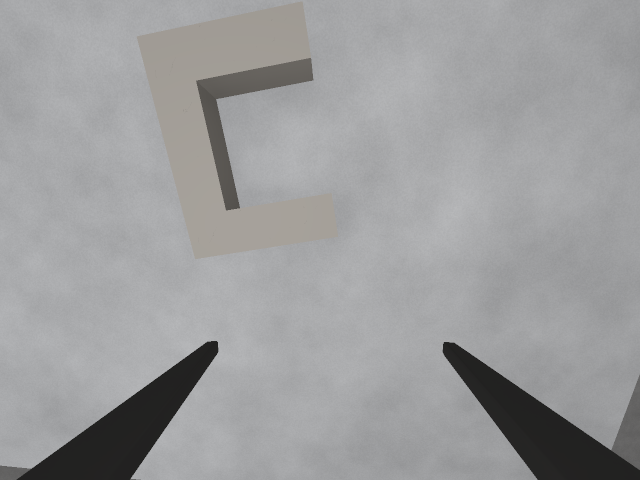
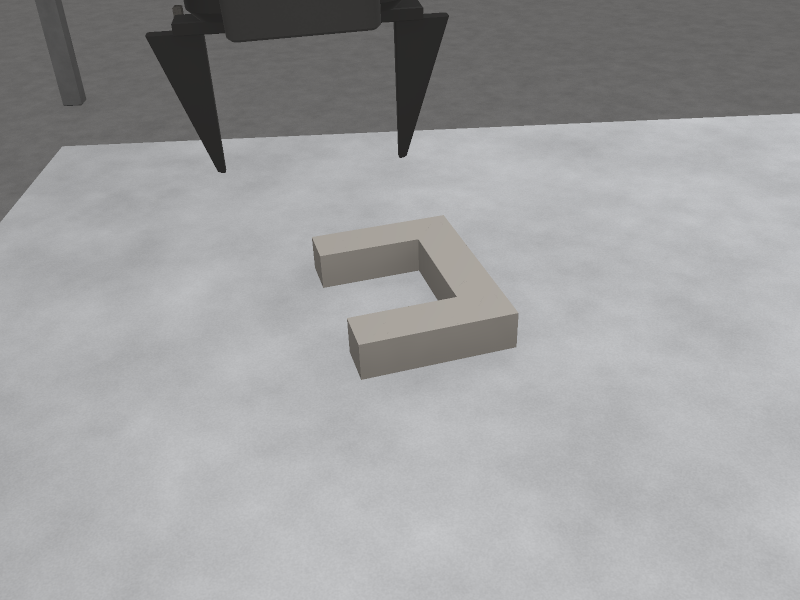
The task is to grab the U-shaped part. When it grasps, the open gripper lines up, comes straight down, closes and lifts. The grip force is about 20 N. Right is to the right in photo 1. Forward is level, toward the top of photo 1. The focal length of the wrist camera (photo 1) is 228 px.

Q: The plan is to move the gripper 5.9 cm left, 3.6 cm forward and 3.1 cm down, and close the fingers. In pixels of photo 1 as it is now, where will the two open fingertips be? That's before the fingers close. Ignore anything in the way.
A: [125, 240] and [296, 239]

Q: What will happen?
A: A finger hits the U-shaped part on the way in.
